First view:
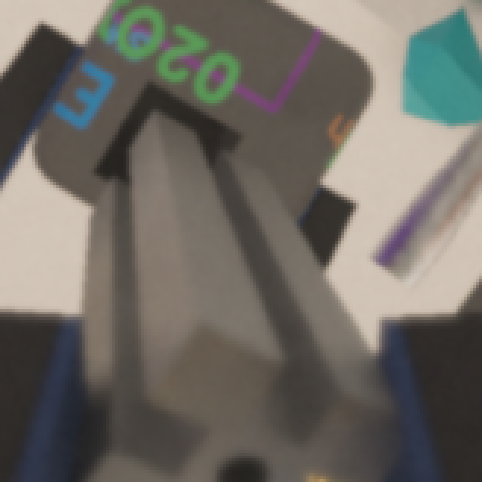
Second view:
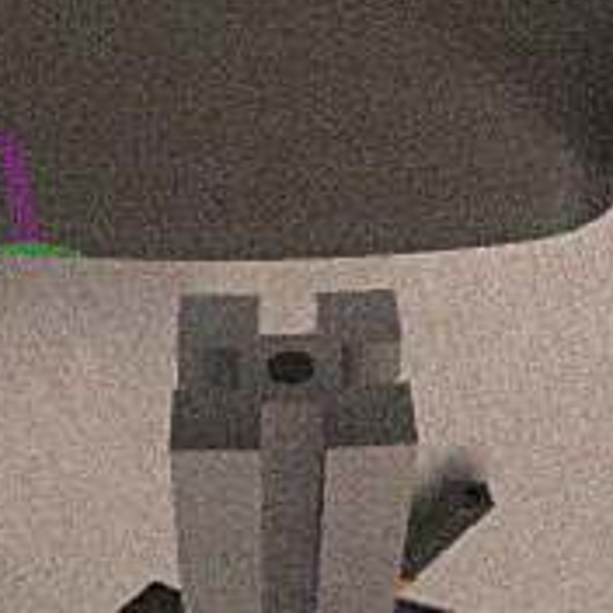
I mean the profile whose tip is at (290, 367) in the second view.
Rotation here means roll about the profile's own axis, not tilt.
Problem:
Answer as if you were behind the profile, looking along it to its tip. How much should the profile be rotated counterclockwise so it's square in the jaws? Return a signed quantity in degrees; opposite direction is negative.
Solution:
30.9
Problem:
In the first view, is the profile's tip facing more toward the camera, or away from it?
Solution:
away
